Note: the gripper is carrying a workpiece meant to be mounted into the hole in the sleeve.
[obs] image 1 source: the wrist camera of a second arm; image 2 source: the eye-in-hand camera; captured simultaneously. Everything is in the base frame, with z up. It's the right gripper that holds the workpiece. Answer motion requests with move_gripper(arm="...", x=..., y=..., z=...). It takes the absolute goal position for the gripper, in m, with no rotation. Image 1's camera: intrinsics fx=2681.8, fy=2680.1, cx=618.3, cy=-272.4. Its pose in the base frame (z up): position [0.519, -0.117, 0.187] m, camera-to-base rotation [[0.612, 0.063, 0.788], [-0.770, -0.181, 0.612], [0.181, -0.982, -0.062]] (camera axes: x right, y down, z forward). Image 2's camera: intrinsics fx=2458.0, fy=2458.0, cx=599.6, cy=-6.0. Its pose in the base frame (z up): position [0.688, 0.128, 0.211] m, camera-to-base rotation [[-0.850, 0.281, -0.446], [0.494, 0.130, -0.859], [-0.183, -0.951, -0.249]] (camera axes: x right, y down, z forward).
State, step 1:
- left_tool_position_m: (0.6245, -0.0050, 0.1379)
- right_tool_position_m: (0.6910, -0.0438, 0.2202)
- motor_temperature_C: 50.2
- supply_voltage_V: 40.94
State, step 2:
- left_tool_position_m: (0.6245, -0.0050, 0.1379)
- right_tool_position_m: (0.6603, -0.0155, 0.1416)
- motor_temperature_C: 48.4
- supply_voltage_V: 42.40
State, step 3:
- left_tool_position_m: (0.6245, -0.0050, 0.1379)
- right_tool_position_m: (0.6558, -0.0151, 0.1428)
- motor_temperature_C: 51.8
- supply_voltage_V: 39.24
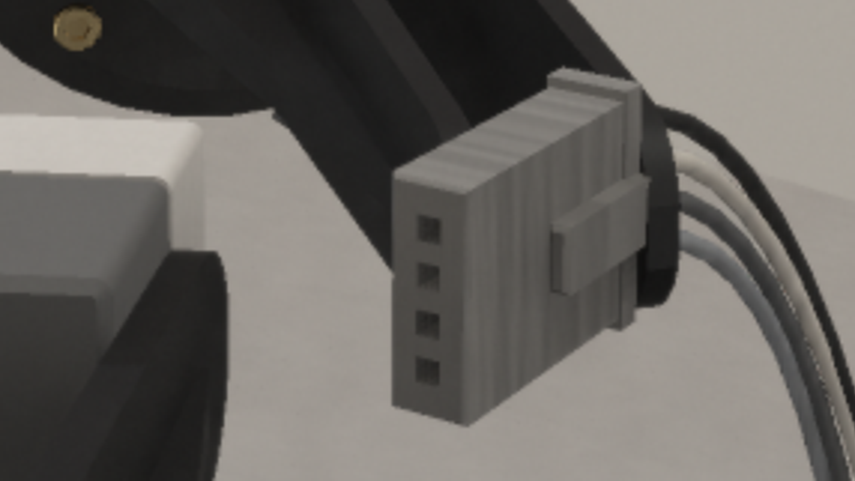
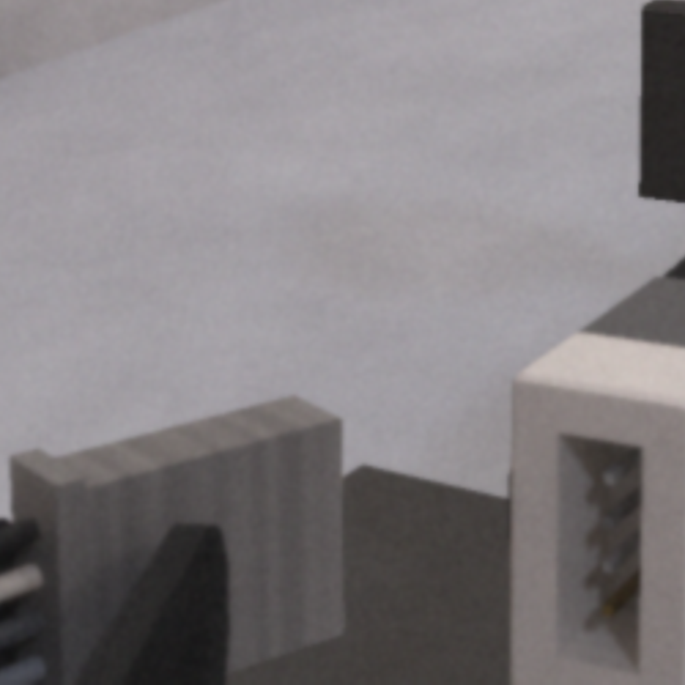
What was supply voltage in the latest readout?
39.24 V

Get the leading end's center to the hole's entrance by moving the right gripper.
move_gripper(arm="right", x=0.6435, y=-0.0003, z=0.1399)
